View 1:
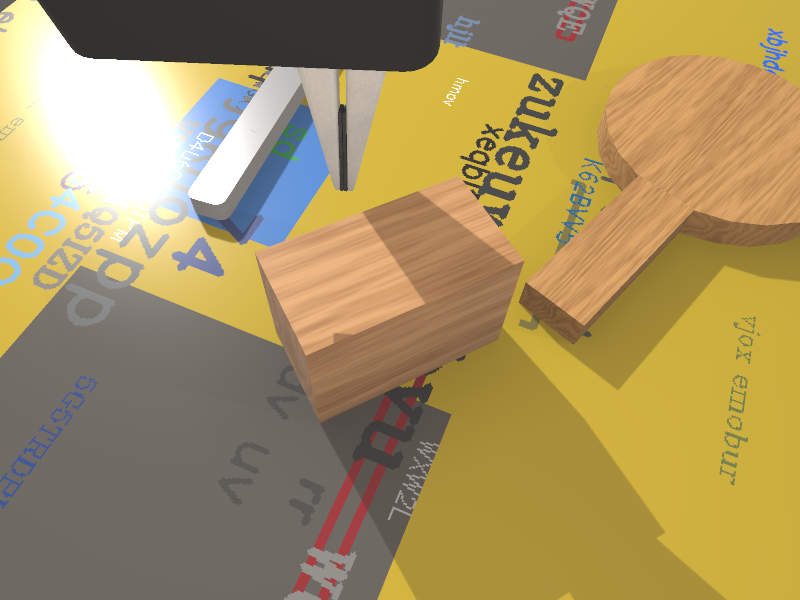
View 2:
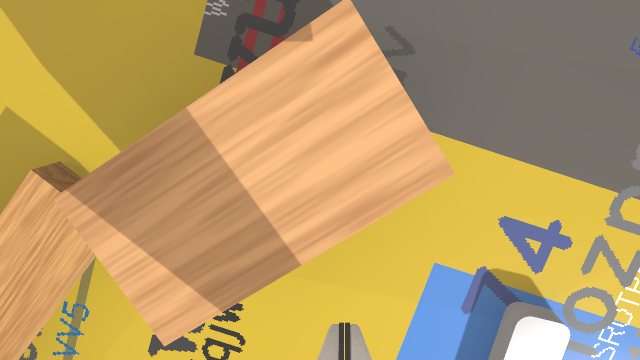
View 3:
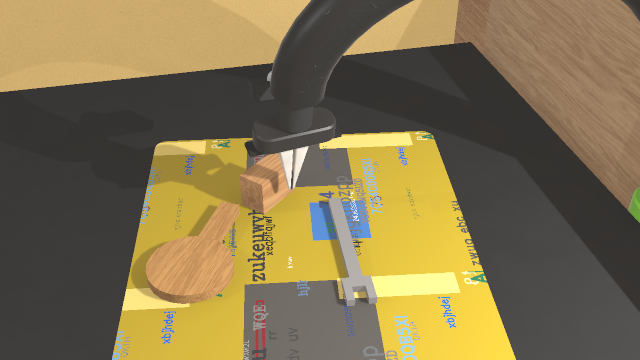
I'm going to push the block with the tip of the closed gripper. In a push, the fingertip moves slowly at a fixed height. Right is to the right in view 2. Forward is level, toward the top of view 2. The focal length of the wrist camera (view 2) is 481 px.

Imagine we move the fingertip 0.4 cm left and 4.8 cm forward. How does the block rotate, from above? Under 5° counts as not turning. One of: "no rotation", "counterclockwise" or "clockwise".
counterclockwise

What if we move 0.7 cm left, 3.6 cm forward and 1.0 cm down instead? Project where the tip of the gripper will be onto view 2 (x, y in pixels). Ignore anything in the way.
(317, 179)

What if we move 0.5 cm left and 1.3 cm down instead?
(326, 305)
